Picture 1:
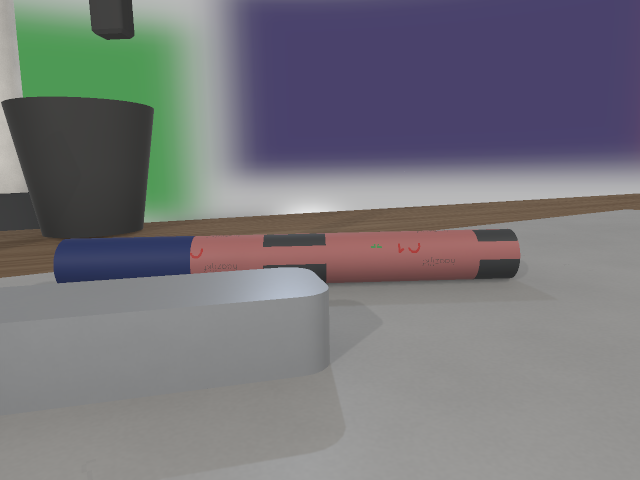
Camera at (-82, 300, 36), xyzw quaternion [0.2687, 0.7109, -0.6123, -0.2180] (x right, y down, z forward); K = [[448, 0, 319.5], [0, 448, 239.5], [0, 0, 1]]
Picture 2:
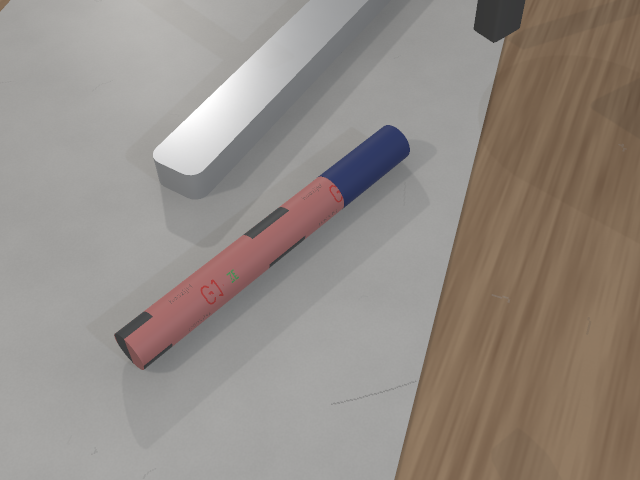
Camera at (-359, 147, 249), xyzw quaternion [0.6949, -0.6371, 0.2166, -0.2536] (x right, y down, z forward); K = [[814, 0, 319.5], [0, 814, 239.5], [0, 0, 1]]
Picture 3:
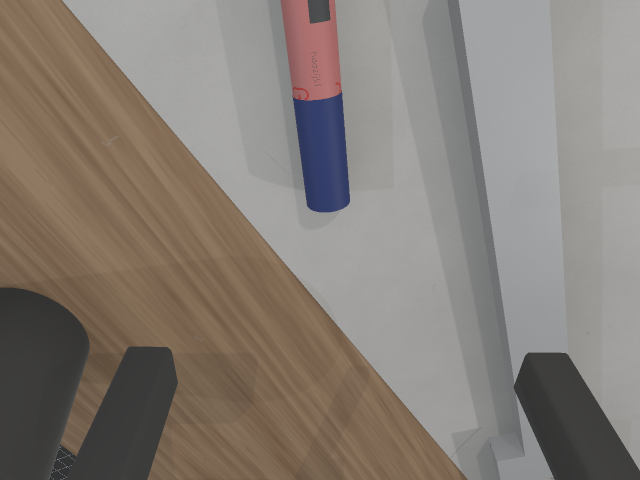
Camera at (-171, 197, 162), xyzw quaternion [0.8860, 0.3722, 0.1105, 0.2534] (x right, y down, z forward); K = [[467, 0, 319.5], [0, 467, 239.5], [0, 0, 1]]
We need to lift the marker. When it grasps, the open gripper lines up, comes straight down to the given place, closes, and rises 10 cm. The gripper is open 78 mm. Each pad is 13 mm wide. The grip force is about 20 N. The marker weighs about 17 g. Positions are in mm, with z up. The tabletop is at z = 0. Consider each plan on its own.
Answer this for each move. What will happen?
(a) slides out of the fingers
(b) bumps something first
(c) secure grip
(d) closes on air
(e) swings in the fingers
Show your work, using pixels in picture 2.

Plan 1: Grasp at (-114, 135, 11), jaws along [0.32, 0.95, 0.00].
Open fingertips: (330, 117) and (508, 168)
Their height above the table: 11 mm
Way in: clear.
The fingers overlap it by 5 mm from their tips.
They meet a corner or a slope.
That's too steep for friction to hold.
Answer: a

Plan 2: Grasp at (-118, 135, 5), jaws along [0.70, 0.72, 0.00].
Open fingertips: (353, 112) and (485, 213)
Their height above the table: 5 mm
Way in: clear.
The fingers overlap it by 12 mm from their tips.
Width at the pads: 15 mm
Once gripped, the pads press on it head-on.
Weight: about 17 g
Center of mass: (275, 235), 68 mm horizontally from the middle of where it's gripped
The pads can hold that.
Answer: c
